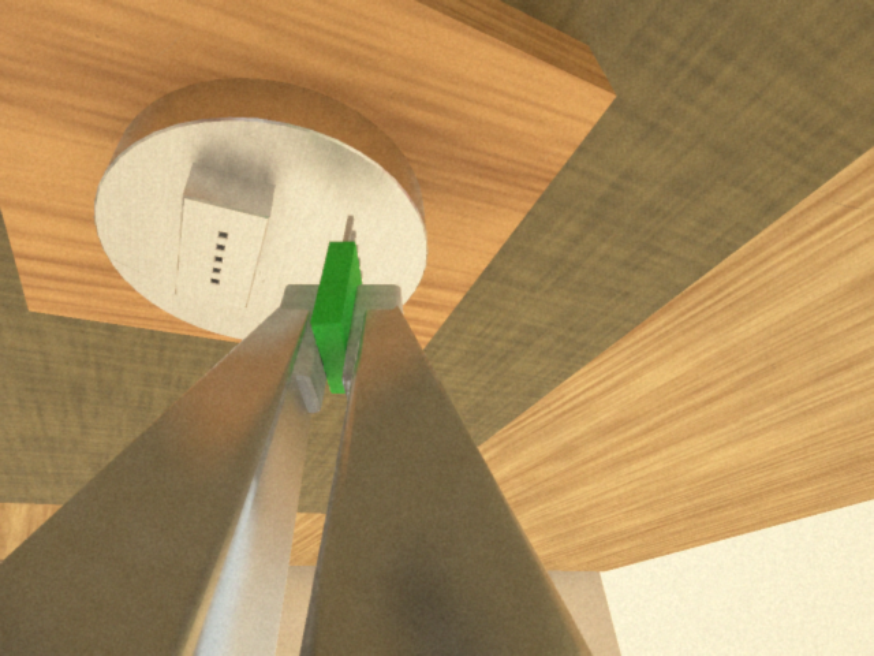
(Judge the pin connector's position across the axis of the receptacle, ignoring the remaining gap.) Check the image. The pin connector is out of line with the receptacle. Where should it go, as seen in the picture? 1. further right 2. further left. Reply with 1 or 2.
2
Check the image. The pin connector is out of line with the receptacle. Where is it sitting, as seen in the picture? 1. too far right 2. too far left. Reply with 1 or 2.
1
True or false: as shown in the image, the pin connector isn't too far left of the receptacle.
True
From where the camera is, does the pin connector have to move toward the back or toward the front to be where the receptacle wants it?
back
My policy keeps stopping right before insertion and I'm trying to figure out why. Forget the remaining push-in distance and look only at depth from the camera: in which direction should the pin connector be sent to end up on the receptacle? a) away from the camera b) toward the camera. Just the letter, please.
a
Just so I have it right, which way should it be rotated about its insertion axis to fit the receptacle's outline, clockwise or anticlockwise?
Clockwise
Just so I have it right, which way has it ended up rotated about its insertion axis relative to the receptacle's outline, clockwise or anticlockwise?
Anticlockwise
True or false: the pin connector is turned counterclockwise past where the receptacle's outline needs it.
True
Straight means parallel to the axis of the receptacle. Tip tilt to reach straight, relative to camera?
3° toward the camera.
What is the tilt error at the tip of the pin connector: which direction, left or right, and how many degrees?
Right, 7°
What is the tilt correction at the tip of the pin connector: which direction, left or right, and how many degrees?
Left, 7°
